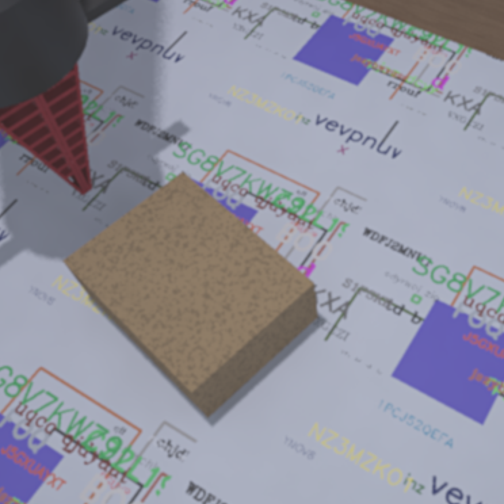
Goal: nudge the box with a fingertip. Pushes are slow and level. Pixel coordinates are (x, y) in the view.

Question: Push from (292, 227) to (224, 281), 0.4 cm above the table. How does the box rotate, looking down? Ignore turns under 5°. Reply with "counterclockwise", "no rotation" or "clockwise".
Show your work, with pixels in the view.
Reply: In the view, it goes mostly left.
The center of mass is at (194, 289). Projected to the push's height, it's at (200, 302).
The push's line passes through the center of mass.
Pushing left, through the center of mass, slides it with almost no turn.
Answer: no rotation
